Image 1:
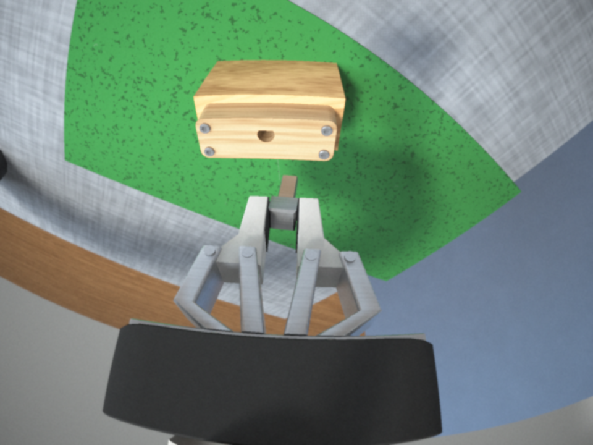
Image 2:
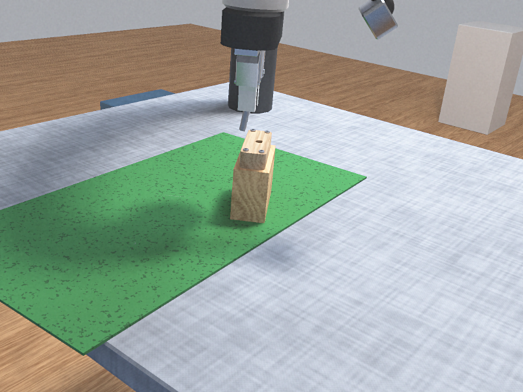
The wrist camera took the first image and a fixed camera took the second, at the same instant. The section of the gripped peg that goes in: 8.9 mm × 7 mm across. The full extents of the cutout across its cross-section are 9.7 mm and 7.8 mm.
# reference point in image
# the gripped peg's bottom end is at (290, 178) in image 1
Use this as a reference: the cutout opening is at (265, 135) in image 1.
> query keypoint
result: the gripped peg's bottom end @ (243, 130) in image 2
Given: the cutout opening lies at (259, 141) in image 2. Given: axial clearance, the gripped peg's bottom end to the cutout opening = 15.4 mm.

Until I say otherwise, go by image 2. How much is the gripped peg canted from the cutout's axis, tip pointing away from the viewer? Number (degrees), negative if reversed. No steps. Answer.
-3

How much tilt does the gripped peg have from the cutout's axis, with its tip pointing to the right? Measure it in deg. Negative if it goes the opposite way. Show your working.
Tip at (243, 130)
10 mm back along its center line: (245, 121)
If it were straight, that would be at (243, 121)
The difference has a component of 1.4 px to the right
At about 0.95 px/mm, that's 1.4 / 0.95 = 1.5 mm
Its rear end leans asin(1.5 / 10) = 9° that way, so its tip points to the left
So: -9

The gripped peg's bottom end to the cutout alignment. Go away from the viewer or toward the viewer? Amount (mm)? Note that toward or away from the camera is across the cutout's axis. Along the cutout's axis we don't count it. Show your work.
Image 2: tip at (243, 130), cutout at (259, 141)
Image 1: tip at (290, 178), cutout at (265, 135)
Let g be the gap along the axis, d the offset away from image 2's camera, and s the offset to the right in image 2
s ≈ -18.9 mm
In image 2 it looks 10.4 mm out along the axis: 0.94 g + 0.33 d + 0.01 s = 10.4
In image 1 it looks 17.0 mm across the axis (right is positive): -0.96 d - 0.27 s = 17.0
Solving: g = 15.6 mm, d = -12.4 mm
So: Away, 12.4 mm

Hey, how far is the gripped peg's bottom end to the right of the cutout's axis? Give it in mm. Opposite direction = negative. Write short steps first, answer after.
Tip at (243, 130), cutout at (259, 141)
Gap along the axis ≈ 15.4 mm
Pushed straight in, it lands at (242, 144)
Its miss has a component of 17.5 px to the left
Scale that way ≈ 0.93 px/mm
Offset = 17.5 / 0.93 = 18.8 mm
So: -18.8

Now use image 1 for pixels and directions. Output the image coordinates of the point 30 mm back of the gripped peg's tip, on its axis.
(283, 215)

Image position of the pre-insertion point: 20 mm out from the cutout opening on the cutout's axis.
(261, 157)

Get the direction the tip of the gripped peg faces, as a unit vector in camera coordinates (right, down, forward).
[0.09, -0.67, 0.73]

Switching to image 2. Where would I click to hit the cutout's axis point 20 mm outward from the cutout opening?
(261, 124)

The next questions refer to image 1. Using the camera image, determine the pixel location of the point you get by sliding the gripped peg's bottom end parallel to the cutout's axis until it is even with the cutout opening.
(291, 160)
